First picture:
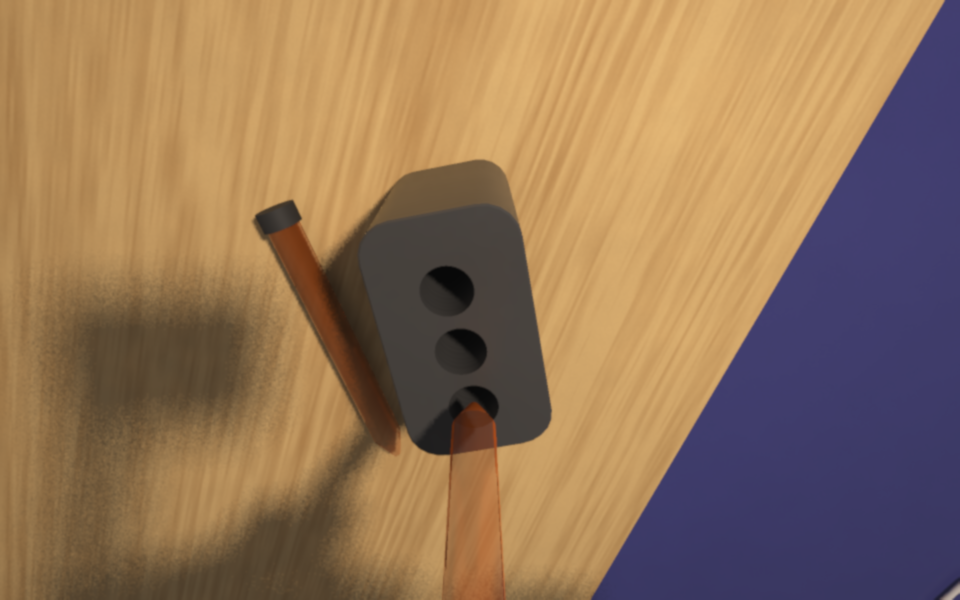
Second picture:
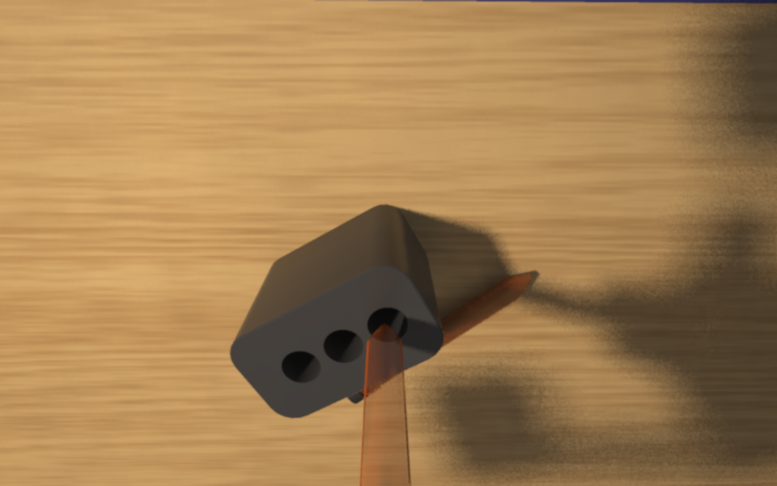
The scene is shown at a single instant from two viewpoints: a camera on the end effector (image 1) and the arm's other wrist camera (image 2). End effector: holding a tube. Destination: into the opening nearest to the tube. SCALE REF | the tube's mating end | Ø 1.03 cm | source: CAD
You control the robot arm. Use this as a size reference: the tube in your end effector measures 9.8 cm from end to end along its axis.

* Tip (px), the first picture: (473, 406)
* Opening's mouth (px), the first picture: (473, 407)
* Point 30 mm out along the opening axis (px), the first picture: (473, 491)
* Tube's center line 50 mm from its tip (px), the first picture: (473, 574)
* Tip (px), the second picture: (384, 327)
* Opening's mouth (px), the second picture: (387, 324)
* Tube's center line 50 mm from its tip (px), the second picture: (385, 464)
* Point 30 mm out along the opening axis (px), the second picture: (388, 392)
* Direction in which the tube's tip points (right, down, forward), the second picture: [-0.01, -0.40, 0.92]
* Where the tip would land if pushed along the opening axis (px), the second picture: (384, 325)
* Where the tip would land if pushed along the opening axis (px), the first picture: (473, 403)
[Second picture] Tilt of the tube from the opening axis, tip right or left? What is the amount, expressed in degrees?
0.0°
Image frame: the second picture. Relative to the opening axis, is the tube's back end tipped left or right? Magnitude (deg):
0.0°
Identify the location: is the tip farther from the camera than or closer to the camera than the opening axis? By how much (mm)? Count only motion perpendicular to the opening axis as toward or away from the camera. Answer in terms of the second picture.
Farther, 0.3 mm
